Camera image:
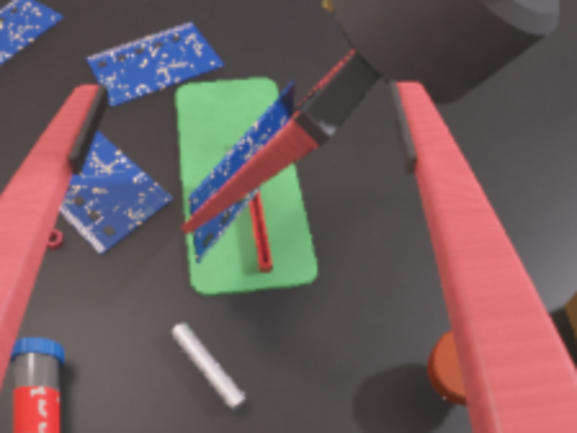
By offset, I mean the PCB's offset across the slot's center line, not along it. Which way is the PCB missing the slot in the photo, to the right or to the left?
It's missing it to the left.

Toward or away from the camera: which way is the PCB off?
Toward the camera

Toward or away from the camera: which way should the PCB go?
Away from the camera

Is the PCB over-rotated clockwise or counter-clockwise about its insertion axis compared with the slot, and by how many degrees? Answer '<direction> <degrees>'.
clockwise 41

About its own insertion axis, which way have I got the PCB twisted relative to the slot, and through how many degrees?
Clockwise, through 41 degrees.
